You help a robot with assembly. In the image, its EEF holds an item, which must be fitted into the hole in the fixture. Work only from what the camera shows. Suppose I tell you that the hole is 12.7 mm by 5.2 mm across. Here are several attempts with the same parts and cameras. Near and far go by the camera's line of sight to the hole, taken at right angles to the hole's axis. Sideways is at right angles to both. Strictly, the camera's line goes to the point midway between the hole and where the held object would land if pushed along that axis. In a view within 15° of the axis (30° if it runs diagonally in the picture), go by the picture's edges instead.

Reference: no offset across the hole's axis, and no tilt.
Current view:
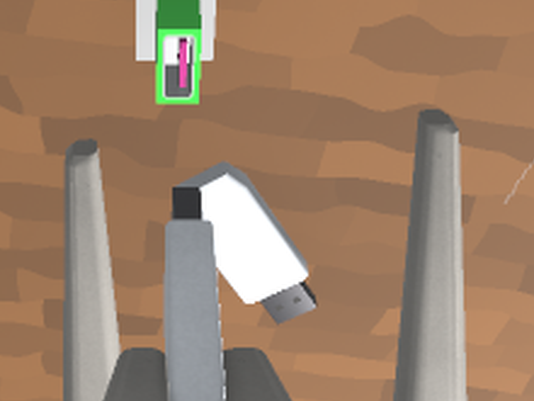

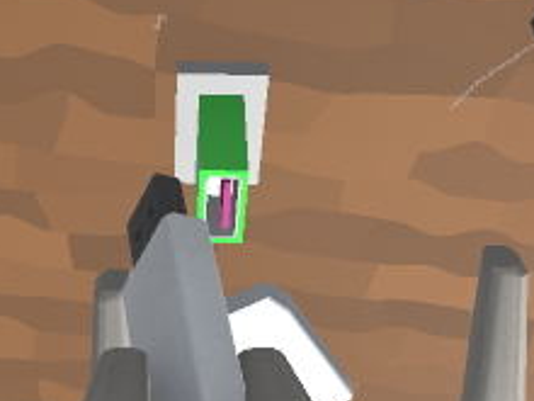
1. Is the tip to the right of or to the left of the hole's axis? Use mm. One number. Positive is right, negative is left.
-11.5
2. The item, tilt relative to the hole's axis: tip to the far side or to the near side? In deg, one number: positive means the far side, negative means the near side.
-6.2
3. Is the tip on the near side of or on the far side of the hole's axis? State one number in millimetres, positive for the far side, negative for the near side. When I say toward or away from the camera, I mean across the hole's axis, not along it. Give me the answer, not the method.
-10.3
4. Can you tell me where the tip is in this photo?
[152, 202]
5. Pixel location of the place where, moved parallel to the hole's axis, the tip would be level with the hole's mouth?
[154, 159]
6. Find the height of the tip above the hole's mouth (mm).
11.5 mm

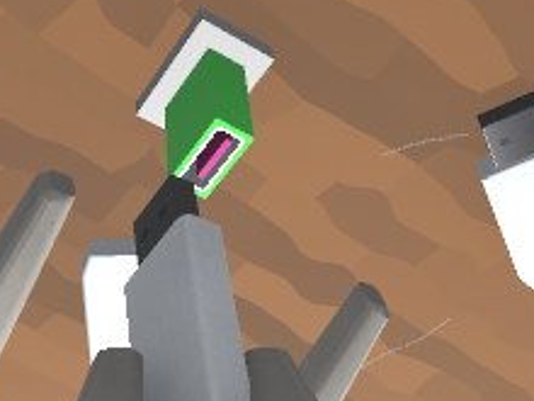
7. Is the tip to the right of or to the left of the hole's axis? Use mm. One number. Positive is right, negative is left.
-8.6
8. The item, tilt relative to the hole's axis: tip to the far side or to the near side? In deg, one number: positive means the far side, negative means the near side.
-4.6
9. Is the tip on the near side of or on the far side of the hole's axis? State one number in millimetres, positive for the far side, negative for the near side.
-9.4
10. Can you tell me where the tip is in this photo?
[162, 203]
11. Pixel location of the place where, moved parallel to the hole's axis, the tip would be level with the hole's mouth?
[159, 120]
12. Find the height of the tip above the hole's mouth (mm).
22.8 mm

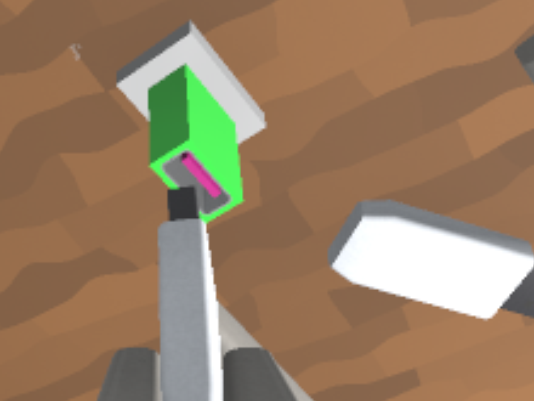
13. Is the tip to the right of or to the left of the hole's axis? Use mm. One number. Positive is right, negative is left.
-2.1
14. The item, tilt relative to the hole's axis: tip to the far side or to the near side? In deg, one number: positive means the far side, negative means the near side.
0.0
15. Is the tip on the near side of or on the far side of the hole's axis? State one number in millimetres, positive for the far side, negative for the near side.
-0.2
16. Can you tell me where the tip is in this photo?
[186, 216]
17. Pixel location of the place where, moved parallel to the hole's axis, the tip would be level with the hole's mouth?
[184, 183]
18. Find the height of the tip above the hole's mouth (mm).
8.8 mm

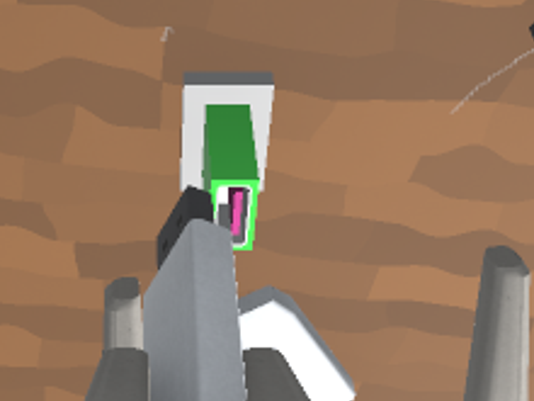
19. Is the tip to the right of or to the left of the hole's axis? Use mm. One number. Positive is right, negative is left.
-8.1
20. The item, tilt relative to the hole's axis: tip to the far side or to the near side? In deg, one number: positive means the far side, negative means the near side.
-0.2
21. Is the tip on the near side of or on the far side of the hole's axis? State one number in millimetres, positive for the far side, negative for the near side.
-10.5
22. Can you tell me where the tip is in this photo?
[183, 215]
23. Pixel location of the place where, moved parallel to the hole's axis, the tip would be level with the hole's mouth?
[182, 172]
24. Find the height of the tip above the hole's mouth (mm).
11.7 mm

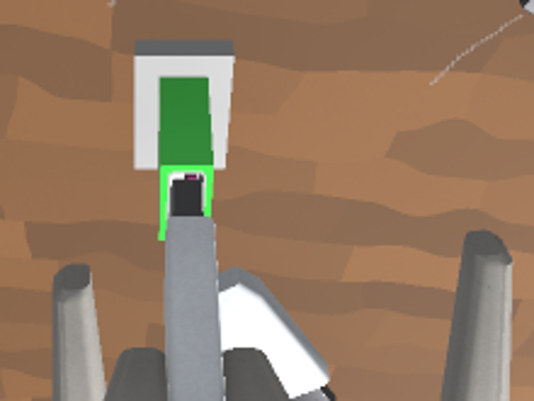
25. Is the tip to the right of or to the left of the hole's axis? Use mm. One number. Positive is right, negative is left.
0.0
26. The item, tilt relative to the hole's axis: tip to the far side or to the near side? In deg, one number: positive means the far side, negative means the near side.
0.2
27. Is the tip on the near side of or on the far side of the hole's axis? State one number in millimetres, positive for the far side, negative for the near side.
0.0
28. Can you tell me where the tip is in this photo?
[185, 206]
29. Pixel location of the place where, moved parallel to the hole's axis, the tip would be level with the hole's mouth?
[185, 204]
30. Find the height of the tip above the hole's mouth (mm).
0.6 mm

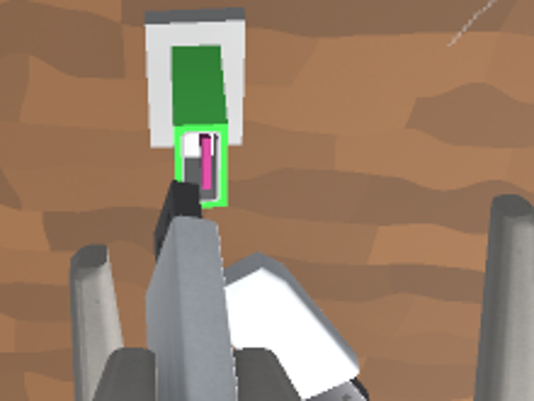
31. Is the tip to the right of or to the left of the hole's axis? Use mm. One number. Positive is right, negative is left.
-4.4
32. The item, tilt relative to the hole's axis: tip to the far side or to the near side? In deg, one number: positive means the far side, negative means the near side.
-2.5
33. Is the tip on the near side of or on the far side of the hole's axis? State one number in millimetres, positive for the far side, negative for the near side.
6.4
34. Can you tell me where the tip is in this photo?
[175, 209]
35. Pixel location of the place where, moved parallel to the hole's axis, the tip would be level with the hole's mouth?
[175, 201]
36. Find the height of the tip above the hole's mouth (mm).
2.0 mm

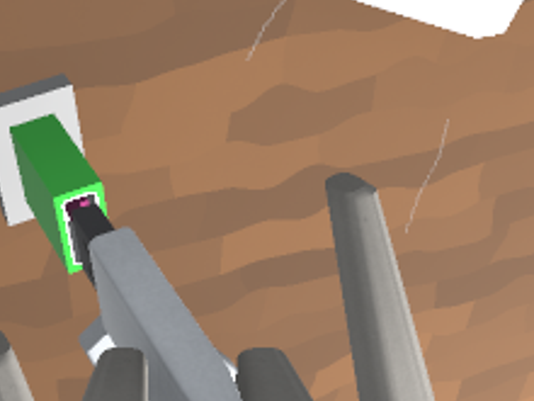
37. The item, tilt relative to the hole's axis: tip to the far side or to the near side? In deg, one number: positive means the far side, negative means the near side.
0.0
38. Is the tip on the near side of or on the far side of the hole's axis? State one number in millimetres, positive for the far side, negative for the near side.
-0.1
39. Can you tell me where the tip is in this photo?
[88, 235]
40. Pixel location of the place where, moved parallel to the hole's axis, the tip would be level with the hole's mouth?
[84, 229]
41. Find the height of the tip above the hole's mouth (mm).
1.9 mm
